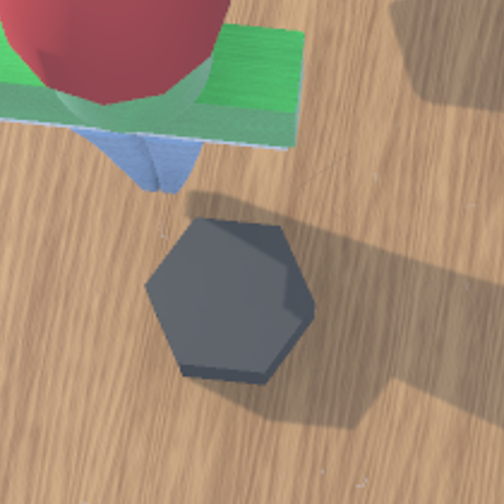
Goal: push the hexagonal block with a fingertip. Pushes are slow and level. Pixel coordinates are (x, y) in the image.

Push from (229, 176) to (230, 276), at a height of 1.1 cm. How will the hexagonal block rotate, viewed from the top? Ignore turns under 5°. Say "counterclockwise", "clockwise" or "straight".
straight
